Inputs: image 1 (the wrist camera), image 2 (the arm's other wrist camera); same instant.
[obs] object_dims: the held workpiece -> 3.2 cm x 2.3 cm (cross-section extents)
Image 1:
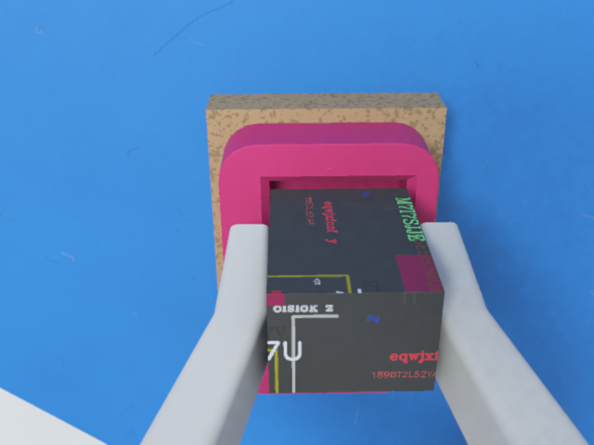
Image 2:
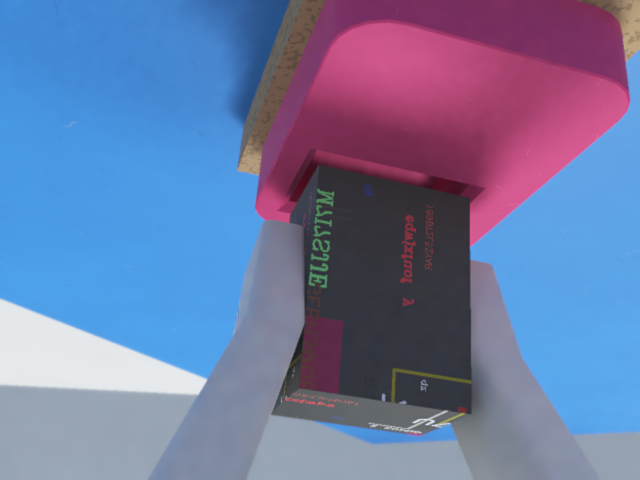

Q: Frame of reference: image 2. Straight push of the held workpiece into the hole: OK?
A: Yes. It's lined up and straight, so slide it straight in.
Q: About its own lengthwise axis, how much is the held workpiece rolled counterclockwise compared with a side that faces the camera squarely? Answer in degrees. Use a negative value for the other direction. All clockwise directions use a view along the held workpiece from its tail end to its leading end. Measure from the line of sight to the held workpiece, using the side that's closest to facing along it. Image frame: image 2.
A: -19
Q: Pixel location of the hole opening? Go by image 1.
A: (337, 228)
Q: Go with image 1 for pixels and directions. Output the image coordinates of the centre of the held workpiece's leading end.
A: (337, 231)
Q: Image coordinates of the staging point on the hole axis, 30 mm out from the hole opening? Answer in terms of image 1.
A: (347, 297)
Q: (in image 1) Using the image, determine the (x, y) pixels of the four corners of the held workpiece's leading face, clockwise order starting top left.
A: (270, 189), (407, 187), (400, 271), (272, 272)
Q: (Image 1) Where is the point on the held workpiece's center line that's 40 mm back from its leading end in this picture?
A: (351, 331)
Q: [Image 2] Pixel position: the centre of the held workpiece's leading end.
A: (376, 206)
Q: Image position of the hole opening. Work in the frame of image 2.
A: (376, 200)
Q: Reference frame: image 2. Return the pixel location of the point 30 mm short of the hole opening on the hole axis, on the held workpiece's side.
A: (369, 334)
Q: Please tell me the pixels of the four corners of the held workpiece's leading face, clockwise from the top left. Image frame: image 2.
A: (319, 164), (469, 197), (424, 241), (290, 214)
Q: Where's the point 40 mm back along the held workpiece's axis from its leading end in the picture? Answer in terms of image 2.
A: (366, 392)
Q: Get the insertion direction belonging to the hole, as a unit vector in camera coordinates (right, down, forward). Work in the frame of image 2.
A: [0.08, -0.90, 0.43]
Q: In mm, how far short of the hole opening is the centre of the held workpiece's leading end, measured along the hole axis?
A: 1.5 mm
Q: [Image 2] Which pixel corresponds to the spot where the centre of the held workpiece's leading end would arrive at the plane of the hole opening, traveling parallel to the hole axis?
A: (376, 199)
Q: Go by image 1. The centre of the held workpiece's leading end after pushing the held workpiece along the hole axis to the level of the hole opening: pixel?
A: (337, 228)
